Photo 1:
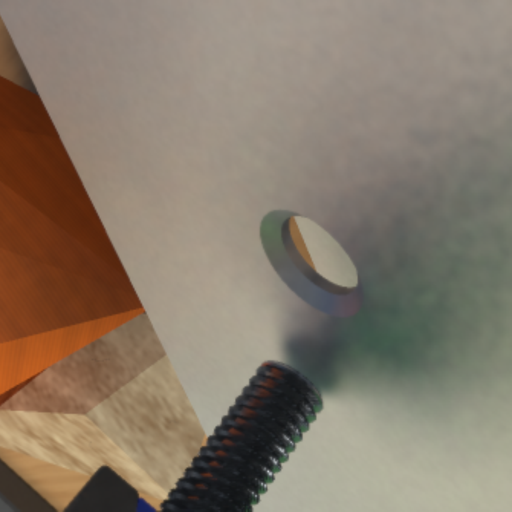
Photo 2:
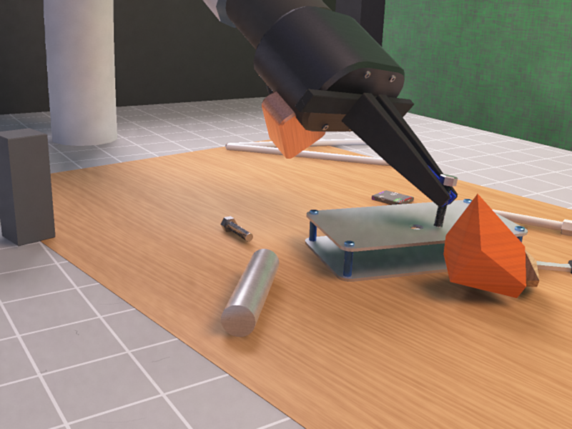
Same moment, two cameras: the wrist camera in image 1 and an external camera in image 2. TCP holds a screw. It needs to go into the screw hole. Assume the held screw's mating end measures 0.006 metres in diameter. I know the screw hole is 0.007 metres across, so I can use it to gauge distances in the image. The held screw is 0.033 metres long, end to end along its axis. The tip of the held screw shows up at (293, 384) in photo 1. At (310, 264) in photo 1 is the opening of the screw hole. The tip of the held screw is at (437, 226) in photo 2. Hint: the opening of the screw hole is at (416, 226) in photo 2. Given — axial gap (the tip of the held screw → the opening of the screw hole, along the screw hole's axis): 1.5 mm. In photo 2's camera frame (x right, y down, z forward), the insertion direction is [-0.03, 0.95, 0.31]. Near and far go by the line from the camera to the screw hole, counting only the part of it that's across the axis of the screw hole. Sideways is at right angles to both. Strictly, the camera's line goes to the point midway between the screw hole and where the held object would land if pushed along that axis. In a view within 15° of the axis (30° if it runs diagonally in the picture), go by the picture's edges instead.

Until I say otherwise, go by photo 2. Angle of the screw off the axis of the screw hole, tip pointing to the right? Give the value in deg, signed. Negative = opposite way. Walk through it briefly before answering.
Tip at (437, 226)
30 mm back along its center line: (448, 179)
If it were straight, that would be at (443, 180)
The difference has a component of 5.4 px to the right
At about 1.67 px/mm, that's 5.4 / 1.67 = 3.2 mm
Its back end leans asin(3.2 / 30) = 6° that way, so its tip points to the left
So: -6
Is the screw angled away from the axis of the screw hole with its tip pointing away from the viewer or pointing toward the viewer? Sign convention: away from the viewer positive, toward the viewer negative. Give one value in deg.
-7
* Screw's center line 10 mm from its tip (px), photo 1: (219, 489)
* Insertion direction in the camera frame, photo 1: [0.64, -0.52, 0.57]
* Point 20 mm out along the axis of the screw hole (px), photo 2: (419, 196)
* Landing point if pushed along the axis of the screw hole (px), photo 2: (437, 228)
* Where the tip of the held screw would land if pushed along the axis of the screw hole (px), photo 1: (305, 371)
